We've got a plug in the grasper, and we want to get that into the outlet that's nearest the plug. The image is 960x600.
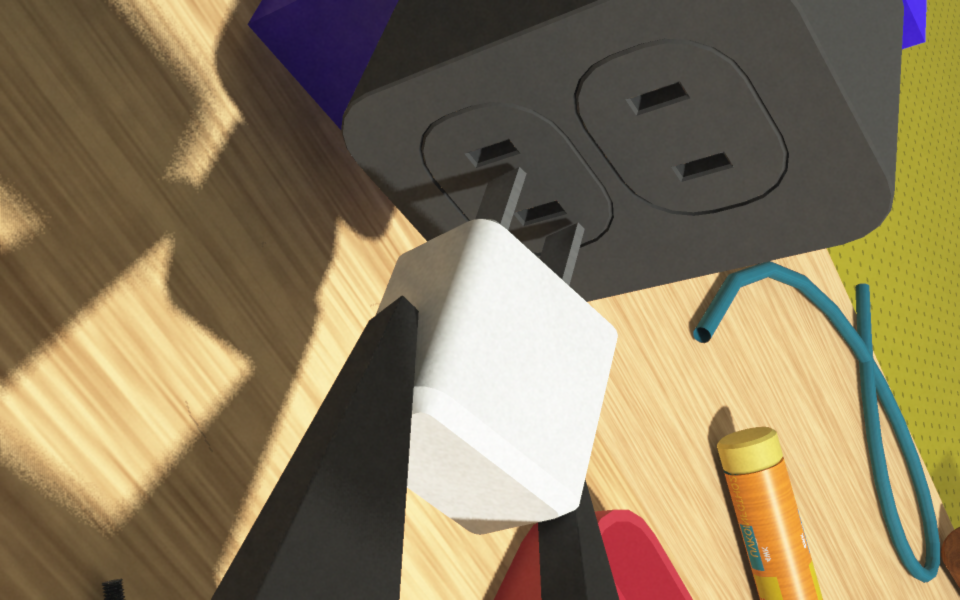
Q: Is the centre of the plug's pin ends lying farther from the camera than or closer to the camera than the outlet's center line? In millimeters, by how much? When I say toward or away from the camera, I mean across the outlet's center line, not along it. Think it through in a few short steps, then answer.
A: Tip at (537, 204), outlet at (516, 184)
Gap along the axis ≈ 1.3 mm
Pushed straight in, it lands at (539, 197)
Its miss has a component of 6.3 px farther from the camera
Scale that way ≈ 4.73 px/mm
Offset = 6.3 / 4.73 = 1.3 mm
=> 1.3 mm farther
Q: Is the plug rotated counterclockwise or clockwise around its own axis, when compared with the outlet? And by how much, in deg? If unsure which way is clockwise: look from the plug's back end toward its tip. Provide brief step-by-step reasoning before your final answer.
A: Across its tip, its midline runs from (504, 173) to (569, 234)
Matched to the outlet, that would run from (510, 170) to (562, 236)
So it's rolled about 10° counterclockwise
=> 10 deg counterclockwise
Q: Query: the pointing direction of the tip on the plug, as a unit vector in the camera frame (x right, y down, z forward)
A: [0.25, -0.76, 0.60]
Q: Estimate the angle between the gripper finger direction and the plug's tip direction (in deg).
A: 25
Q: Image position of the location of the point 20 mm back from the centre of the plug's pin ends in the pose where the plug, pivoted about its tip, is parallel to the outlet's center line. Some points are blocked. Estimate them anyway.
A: (503, 311)
